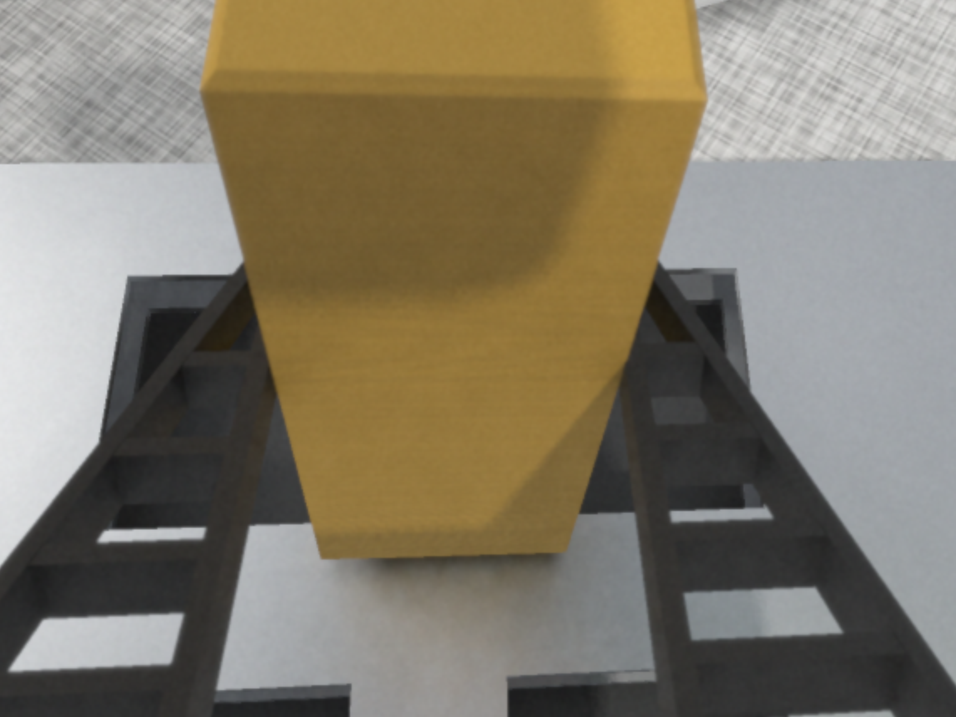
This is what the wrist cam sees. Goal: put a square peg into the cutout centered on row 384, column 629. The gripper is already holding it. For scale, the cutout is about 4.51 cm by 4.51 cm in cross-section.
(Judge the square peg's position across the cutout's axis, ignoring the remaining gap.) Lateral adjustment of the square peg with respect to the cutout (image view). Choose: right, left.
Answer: Right
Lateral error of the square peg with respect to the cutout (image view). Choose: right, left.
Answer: Left
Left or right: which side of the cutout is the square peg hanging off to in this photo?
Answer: left
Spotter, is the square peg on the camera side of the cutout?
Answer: Yes
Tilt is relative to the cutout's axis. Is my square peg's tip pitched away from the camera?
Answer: No.
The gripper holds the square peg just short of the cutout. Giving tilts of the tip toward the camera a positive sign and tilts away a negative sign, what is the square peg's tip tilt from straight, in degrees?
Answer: +4.4°
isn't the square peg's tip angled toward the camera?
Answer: yes
